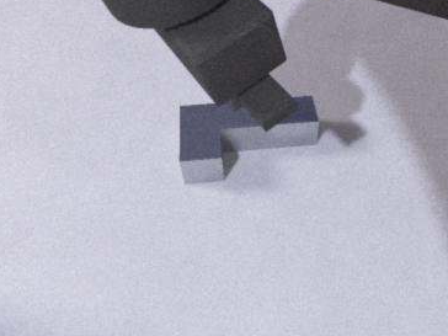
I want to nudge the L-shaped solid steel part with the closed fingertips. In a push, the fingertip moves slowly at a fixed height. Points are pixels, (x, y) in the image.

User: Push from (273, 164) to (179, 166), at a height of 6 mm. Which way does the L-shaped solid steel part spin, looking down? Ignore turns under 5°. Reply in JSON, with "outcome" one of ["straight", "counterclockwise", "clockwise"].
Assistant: {"outcome": "clockwise"}
